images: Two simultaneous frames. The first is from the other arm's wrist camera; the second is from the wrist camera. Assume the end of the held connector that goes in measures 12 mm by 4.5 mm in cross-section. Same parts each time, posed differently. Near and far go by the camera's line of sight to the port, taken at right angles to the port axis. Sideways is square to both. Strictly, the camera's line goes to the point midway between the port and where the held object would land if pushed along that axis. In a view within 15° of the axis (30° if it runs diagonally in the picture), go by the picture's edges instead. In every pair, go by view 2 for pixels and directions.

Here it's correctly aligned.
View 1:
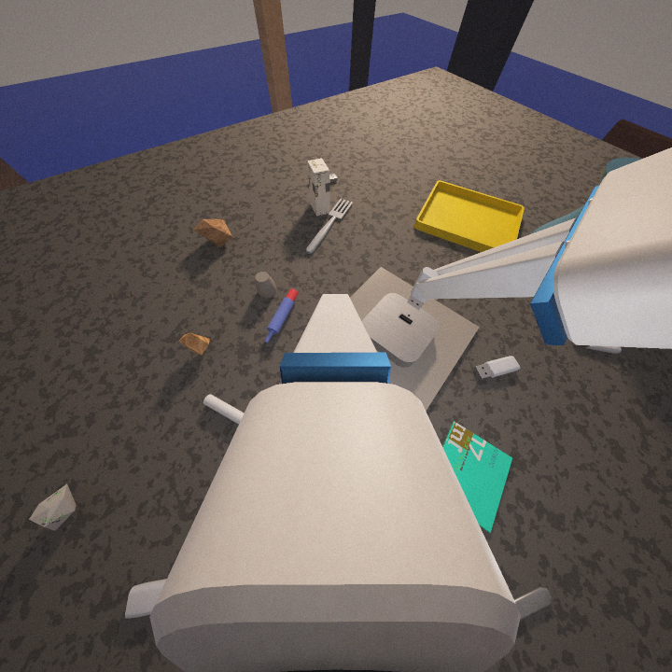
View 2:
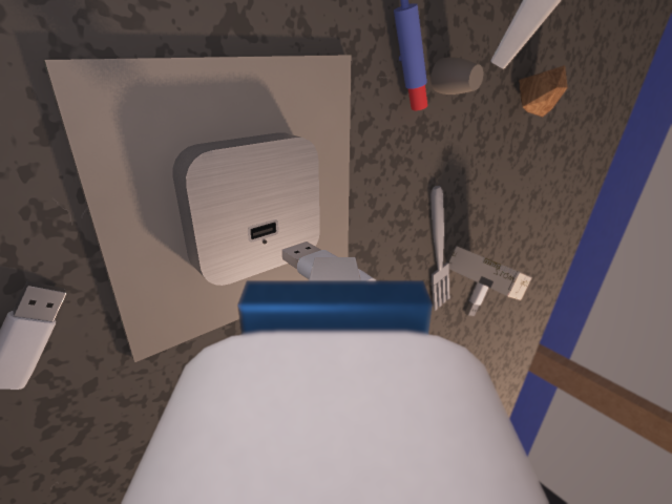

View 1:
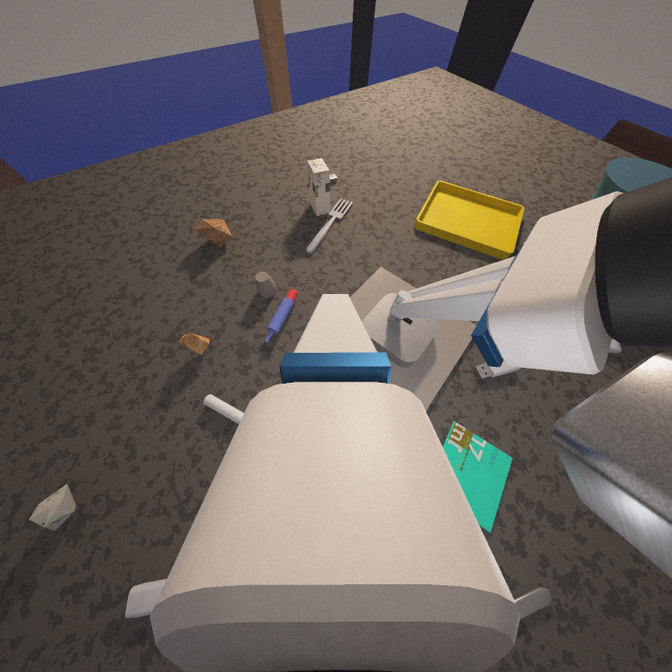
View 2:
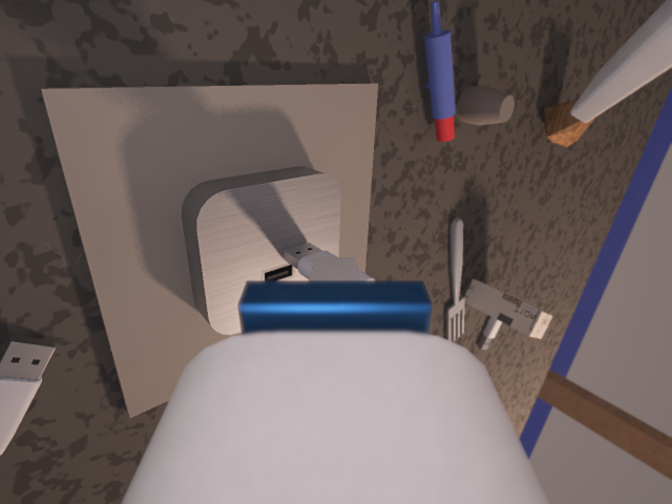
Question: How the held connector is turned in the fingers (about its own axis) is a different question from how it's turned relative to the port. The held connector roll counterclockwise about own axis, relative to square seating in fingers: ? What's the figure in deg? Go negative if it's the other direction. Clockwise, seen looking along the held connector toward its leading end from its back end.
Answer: 0
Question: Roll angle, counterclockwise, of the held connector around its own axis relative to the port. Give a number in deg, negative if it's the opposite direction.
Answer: +2
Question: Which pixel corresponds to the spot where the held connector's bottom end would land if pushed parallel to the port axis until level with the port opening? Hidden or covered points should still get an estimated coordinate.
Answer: (296, 250)

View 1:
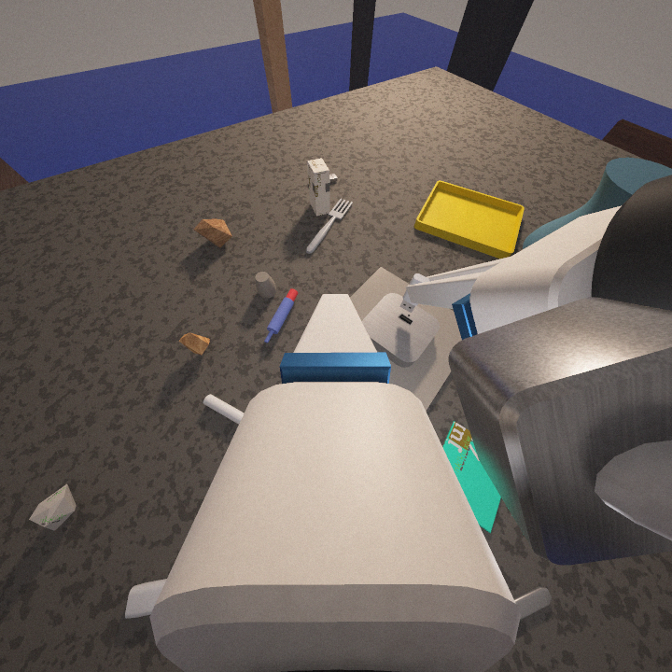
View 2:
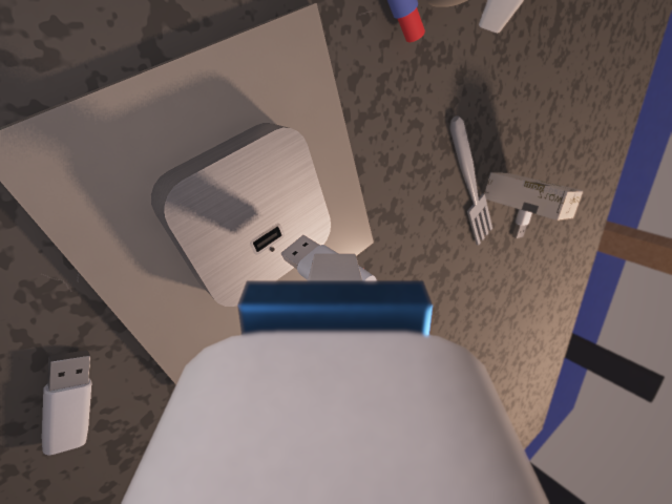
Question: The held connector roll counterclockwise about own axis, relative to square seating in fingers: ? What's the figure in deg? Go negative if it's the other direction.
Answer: +24
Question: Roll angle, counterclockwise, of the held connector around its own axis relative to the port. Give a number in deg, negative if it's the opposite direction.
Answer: +6
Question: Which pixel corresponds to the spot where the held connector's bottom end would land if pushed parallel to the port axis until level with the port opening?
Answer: (279, 238)

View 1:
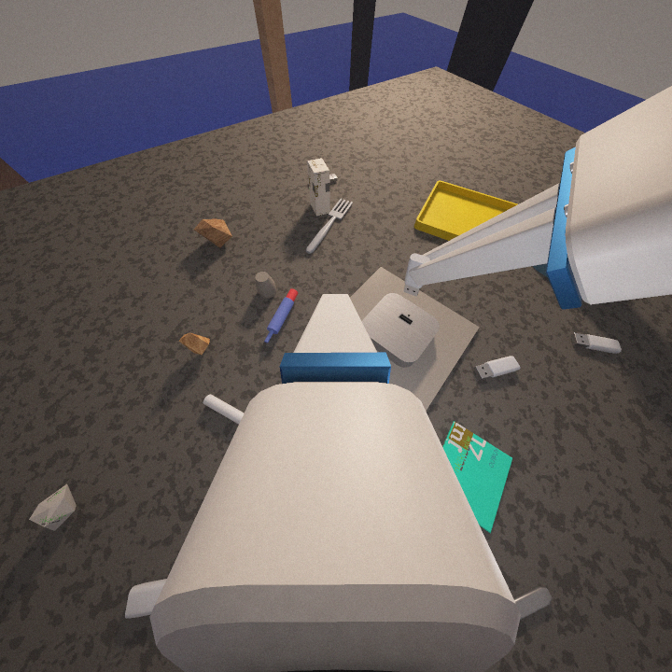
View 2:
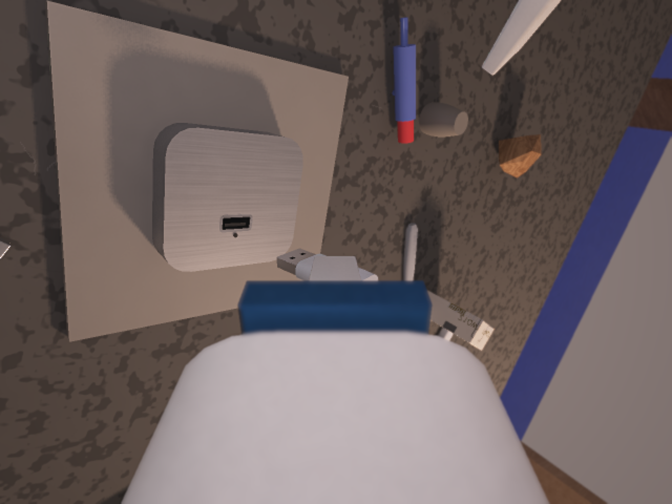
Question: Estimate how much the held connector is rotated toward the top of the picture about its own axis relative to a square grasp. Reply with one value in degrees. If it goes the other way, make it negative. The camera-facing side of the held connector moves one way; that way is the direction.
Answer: +2
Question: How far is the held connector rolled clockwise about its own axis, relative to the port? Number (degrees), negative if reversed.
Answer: -10
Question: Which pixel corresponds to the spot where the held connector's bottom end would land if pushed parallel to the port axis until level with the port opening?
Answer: (252, 233)

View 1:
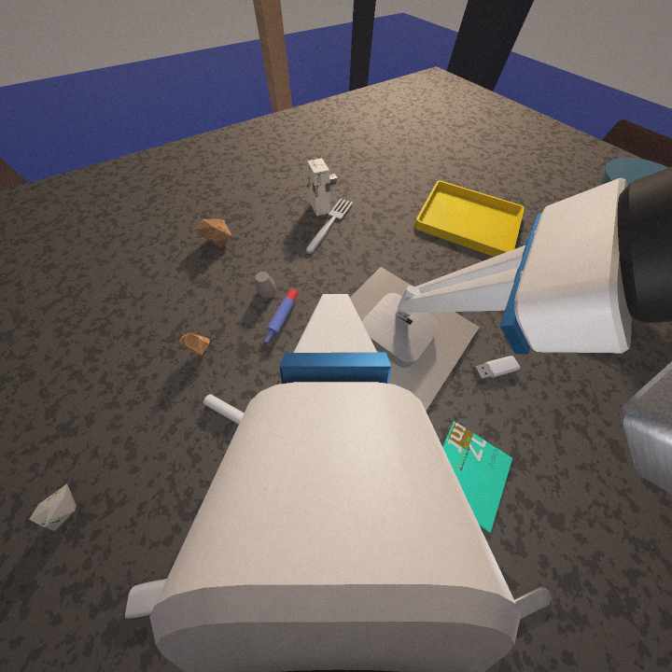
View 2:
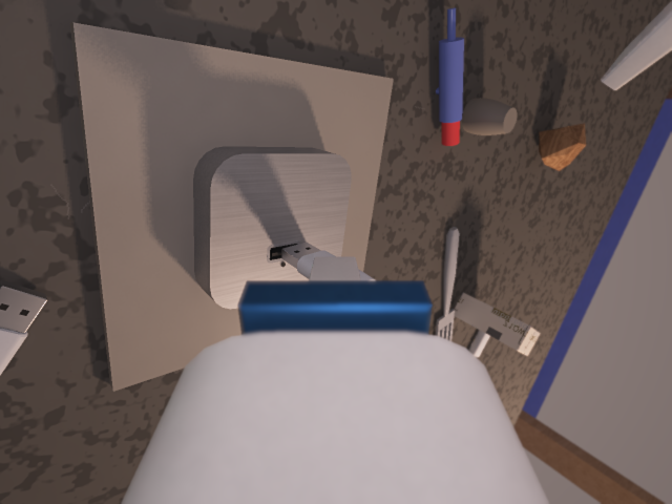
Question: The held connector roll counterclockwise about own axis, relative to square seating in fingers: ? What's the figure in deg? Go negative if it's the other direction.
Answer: -3
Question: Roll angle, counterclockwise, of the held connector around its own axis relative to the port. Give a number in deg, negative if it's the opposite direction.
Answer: +5
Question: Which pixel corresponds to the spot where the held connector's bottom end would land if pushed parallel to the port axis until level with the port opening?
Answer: (294, 250)
